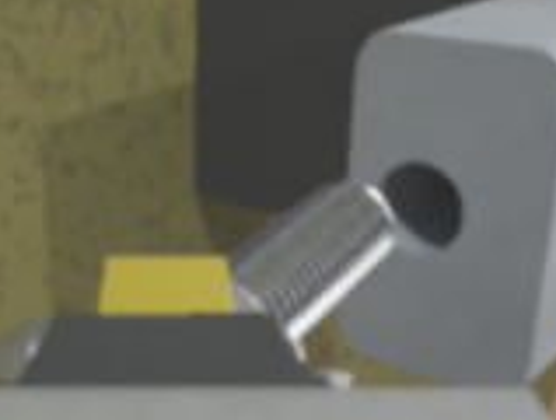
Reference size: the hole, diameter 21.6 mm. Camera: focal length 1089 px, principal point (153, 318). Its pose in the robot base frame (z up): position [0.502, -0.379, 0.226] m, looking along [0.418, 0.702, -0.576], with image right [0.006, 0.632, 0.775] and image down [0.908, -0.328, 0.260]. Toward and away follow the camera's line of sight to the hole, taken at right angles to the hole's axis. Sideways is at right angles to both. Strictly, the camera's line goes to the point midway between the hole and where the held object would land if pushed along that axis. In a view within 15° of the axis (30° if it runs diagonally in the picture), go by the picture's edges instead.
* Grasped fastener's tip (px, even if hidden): (350, 225)
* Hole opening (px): (418, 209)
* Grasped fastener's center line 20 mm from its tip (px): (312, 258)
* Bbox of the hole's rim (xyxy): [375, 161, 463, 255]
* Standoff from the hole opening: 28.9 mm
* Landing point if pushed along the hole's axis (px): (416, 190)
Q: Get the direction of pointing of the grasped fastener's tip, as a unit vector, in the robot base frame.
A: [-0.01, 0.99, -0.16]
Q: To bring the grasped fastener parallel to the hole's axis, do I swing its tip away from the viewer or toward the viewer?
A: Toward
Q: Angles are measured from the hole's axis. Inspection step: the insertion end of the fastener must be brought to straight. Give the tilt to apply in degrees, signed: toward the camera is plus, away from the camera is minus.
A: 7°
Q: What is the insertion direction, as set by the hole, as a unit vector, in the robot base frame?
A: [0.00, 1.00, 0.00]
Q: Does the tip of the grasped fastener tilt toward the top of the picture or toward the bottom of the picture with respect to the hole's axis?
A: Up
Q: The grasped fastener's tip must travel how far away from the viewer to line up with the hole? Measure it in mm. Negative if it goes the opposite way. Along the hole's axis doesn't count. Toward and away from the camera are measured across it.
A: 1.8
